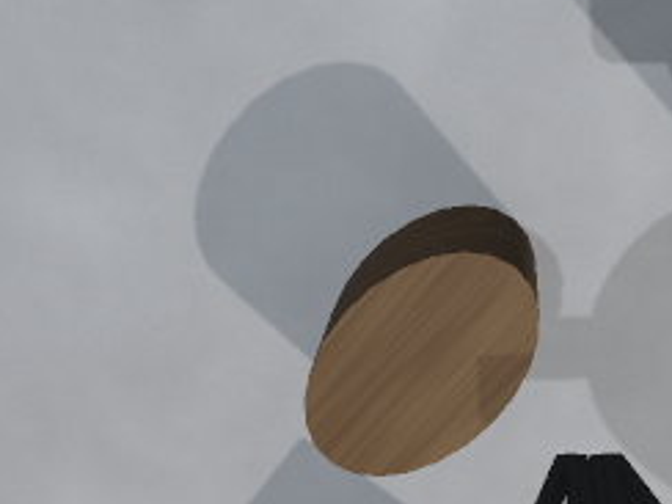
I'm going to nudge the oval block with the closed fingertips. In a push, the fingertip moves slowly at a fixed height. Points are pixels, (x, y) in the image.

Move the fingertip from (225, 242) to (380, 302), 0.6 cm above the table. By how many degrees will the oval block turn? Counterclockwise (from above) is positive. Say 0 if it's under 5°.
0
